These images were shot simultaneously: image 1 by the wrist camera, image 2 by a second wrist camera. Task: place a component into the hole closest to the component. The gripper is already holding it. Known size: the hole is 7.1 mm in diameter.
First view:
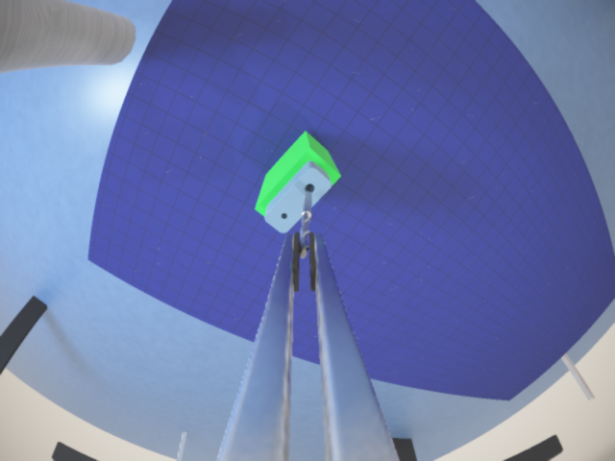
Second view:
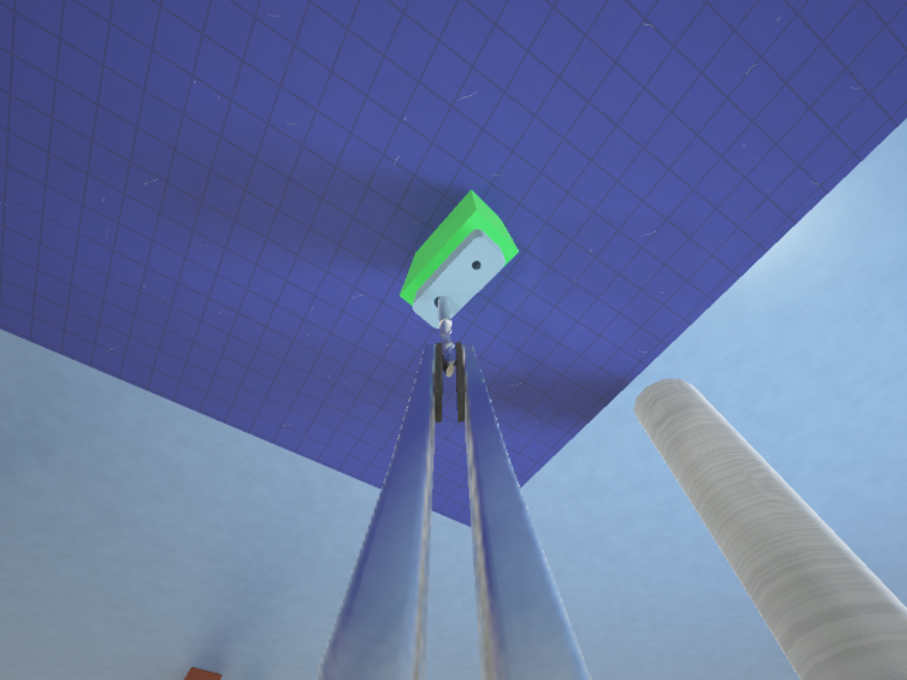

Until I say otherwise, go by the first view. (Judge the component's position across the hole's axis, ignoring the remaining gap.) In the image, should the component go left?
No
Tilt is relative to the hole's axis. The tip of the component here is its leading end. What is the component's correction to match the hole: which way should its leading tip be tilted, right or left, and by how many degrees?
Left, 4 degrees
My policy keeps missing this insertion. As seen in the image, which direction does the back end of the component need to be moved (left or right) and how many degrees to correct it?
Right, 4 degrees
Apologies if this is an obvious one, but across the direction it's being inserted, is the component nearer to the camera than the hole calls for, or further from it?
further
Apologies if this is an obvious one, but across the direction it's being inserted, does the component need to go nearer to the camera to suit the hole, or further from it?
nearer
